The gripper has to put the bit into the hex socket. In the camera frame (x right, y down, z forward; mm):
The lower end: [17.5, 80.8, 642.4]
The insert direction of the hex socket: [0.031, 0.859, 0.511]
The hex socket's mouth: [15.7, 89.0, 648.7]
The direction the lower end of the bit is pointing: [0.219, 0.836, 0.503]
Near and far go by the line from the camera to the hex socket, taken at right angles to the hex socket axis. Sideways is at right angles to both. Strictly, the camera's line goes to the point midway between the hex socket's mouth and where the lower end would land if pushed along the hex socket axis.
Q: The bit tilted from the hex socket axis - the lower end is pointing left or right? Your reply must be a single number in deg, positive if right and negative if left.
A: 10.9

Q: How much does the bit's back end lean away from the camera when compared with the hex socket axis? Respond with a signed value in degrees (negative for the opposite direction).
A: -0.4

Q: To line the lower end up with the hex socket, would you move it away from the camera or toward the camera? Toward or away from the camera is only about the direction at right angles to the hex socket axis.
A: away

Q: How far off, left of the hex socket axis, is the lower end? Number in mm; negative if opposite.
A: -2.2
